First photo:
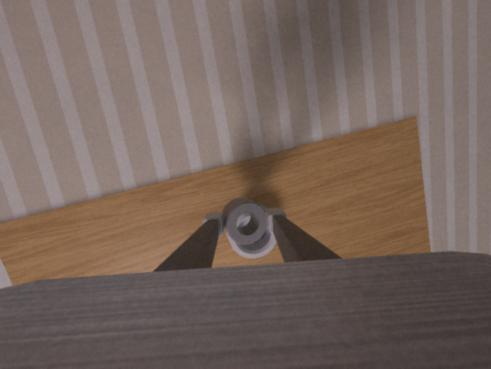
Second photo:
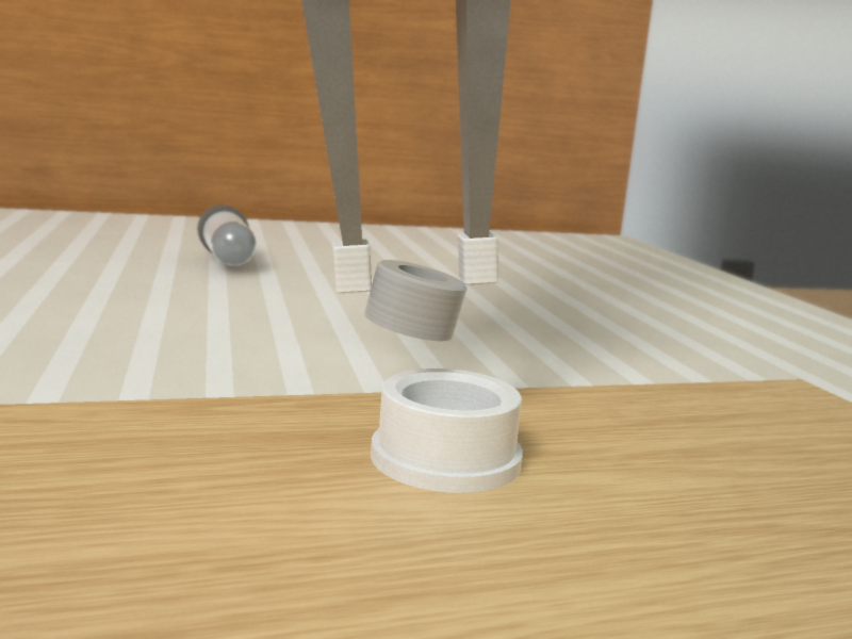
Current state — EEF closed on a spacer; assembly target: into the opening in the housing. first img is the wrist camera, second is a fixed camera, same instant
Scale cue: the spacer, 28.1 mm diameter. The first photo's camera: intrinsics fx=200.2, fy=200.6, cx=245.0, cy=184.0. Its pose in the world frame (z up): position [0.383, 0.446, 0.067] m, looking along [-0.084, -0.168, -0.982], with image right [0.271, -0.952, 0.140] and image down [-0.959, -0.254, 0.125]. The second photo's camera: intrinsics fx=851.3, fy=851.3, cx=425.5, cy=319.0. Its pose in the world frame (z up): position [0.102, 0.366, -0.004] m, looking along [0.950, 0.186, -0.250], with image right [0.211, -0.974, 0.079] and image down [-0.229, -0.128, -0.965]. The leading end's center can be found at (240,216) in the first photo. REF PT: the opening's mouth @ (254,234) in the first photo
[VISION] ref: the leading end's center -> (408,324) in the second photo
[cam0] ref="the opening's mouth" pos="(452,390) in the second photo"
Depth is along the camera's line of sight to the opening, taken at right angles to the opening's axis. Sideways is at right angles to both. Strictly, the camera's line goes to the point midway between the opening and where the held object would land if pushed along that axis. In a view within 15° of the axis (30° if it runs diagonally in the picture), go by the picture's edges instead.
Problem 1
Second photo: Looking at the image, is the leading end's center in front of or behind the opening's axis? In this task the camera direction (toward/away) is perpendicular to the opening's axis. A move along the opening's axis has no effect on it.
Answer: Behind
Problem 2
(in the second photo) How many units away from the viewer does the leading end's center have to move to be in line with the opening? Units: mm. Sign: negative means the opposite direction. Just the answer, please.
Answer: -18.0
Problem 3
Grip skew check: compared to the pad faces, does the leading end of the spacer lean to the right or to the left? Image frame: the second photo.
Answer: Left
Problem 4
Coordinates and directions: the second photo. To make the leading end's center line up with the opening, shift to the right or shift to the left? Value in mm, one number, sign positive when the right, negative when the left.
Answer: 14.5
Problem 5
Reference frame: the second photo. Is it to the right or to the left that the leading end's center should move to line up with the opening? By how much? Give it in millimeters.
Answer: 14.5 mm right
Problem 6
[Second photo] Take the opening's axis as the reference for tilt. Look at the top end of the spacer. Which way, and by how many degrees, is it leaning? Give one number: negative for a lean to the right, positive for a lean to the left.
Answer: -11°
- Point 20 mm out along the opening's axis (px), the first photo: (259,245)
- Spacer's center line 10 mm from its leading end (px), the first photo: (244,220)
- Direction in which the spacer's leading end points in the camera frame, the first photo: [-0.32, -0.11, 0.94]
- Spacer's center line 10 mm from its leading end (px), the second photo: (417,293)
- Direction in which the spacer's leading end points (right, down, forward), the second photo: [-0.27, 0.94, 0.22]
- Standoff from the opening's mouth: 13.6 mm
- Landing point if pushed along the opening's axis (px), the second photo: (405,367)
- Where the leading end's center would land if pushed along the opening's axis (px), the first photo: (238,211)
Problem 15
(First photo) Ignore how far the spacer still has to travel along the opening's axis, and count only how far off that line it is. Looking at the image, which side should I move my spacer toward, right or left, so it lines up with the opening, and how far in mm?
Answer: Right, 4.0 mm
